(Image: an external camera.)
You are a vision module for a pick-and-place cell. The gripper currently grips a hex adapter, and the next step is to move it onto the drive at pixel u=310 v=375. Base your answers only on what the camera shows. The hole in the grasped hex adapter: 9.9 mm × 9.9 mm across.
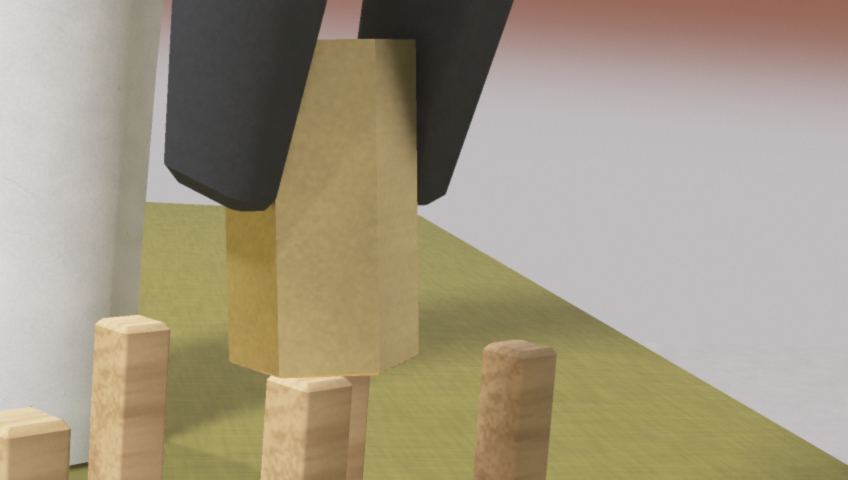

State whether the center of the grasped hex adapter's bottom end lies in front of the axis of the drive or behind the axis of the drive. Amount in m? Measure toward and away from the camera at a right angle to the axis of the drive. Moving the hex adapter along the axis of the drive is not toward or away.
0.0355 m in front
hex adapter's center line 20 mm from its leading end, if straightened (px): (335, 201)
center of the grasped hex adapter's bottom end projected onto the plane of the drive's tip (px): (319, 439)
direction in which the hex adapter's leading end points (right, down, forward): [0.01, 0.99, 0.12]
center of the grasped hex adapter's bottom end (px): (324, 359)
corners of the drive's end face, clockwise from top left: (272, 372), (312, 367), (347, 377), (307, 383)

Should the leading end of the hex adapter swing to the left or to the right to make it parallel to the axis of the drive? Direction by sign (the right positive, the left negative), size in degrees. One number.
-5
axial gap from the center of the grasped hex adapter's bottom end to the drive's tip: 0.0102 m

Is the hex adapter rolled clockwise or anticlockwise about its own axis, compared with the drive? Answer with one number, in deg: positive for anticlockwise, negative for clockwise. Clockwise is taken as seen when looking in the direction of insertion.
21
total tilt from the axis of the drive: 5°
